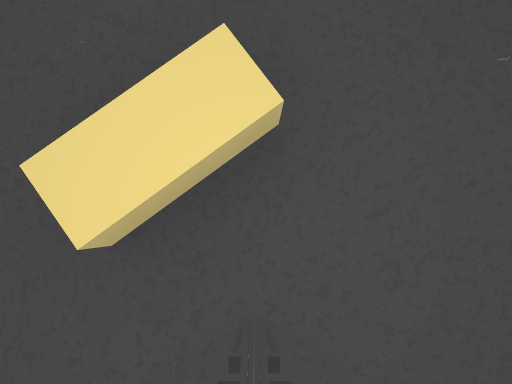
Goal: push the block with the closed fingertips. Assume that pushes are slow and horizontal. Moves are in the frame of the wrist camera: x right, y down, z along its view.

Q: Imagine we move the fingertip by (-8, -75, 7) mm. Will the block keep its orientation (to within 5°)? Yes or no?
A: No

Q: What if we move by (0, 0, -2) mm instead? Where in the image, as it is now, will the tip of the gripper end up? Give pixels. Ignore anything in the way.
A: (254, 327)
